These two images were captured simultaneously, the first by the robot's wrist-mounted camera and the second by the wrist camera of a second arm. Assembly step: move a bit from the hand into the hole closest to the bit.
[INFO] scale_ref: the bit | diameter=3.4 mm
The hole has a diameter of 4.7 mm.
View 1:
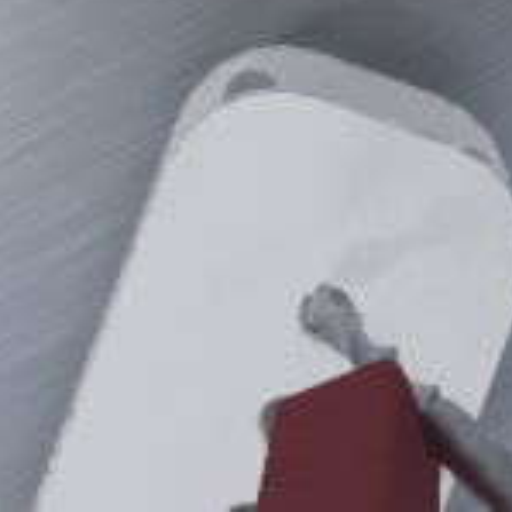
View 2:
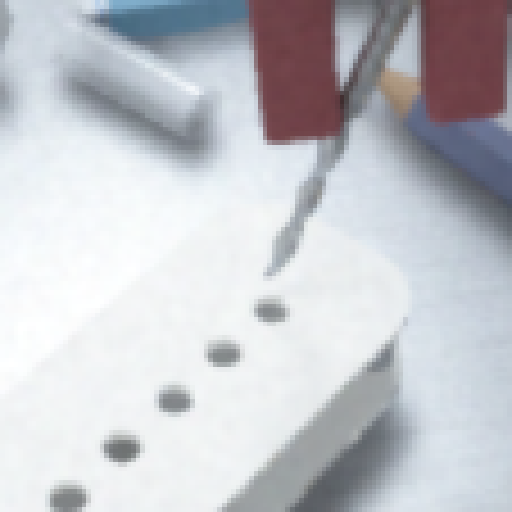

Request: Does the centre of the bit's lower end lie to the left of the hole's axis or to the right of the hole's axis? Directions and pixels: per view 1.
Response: Left
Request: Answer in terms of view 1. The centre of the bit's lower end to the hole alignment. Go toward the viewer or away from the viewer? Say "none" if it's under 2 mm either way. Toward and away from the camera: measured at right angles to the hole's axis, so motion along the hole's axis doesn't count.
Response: Away
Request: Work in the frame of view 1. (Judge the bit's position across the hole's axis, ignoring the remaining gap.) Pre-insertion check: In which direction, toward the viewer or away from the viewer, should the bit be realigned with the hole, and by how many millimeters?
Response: Away from the viewer, 2.8 mm
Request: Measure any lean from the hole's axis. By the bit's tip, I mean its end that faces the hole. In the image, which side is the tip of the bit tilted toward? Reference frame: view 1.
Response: Left
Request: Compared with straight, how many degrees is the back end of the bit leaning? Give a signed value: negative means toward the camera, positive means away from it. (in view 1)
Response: -6.2°
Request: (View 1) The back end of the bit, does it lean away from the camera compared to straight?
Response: No
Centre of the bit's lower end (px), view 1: [317, 302]
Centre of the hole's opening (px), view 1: [328, 317]
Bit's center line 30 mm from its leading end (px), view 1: [449, 433]
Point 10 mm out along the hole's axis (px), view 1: [329, 371]
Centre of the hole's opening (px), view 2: [271, 308]
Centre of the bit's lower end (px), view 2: [271, 272]
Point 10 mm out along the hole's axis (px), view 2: [273, 253]
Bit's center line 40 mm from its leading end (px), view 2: [383, 35]
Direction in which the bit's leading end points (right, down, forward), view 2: [-0.31, 0.70, 0.64]
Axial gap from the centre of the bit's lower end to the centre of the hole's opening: 3.6 mm
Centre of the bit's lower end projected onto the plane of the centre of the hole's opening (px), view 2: [271, 291]
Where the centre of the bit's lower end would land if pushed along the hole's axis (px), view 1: [317, 284]
